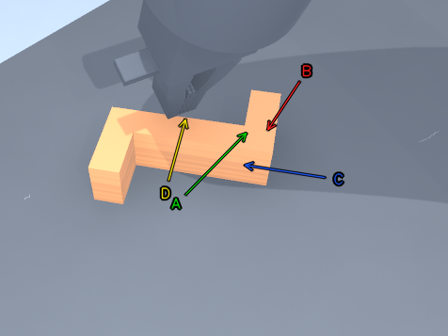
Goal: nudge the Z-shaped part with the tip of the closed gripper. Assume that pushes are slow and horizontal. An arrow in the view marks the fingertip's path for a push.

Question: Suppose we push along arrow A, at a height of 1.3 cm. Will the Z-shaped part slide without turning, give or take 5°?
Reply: No
